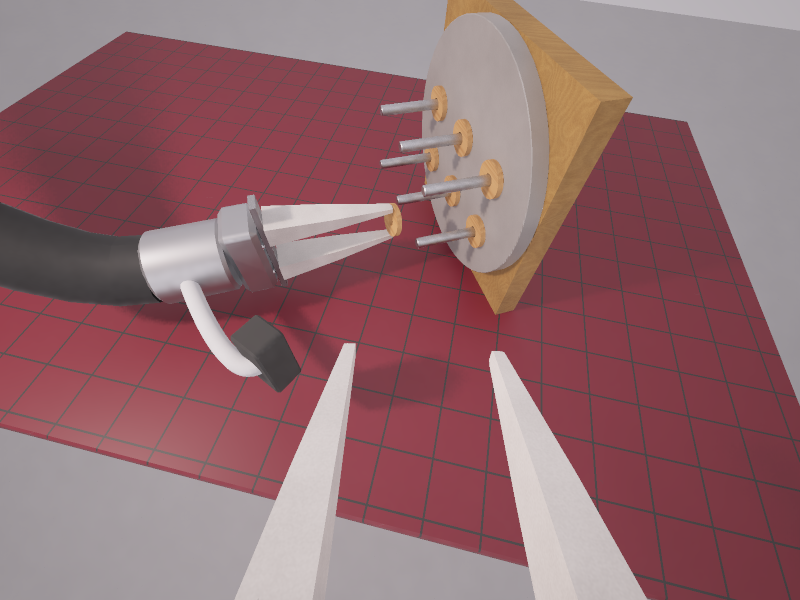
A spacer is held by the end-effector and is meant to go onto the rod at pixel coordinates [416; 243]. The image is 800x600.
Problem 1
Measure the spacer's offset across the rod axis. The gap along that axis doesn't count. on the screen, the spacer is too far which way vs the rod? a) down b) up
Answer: b

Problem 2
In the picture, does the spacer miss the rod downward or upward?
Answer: It misses upward in the picture.

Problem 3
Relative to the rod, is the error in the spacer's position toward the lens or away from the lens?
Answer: Away from the lens

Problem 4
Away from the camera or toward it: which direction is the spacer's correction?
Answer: Toward the camera.

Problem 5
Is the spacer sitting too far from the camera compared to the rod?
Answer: Yes

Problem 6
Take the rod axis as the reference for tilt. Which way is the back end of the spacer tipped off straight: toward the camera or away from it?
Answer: The back end is tipped toward the camera.

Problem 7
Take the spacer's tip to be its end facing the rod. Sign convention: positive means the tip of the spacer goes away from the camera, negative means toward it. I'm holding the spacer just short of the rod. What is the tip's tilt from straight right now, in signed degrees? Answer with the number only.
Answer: 9.6

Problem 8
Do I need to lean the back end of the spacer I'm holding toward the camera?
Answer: No.
